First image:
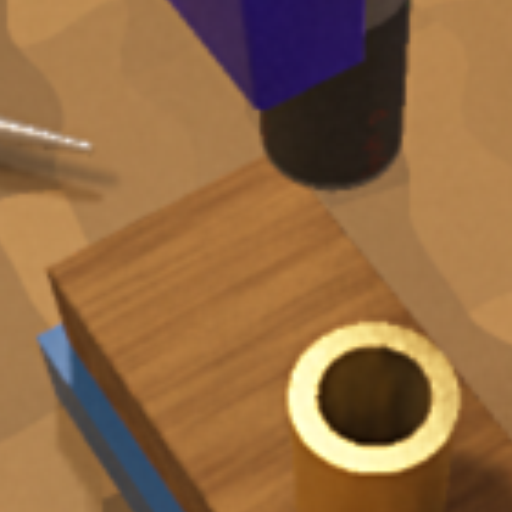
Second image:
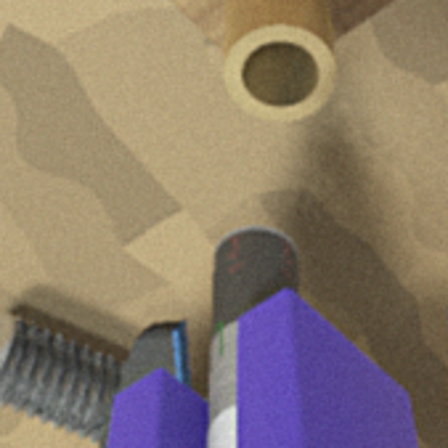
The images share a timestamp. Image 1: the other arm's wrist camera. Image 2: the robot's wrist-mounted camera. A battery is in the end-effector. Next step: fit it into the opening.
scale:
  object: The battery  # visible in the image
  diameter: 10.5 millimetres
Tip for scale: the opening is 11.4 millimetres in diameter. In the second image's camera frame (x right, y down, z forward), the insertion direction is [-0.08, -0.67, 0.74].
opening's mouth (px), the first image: [374, 395]
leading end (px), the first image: [332, 136]
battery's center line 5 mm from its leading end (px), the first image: [331, 92]
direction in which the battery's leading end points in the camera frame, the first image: [-0.04, 0.48, 0.88]
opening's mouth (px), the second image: [280, 74]
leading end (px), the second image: [255, 256]
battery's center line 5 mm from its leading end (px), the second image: [256, 283]
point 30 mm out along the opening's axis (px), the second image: [285, 200]
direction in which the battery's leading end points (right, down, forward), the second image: [-0.08, -0.67, 0.74]
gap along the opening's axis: 40.3 mm
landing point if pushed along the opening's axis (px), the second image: [253, 78]
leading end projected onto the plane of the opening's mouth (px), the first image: [333, 398]
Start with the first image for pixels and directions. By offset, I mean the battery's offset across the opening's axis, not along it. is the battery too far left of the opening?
yes
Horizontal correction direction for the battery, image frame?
right
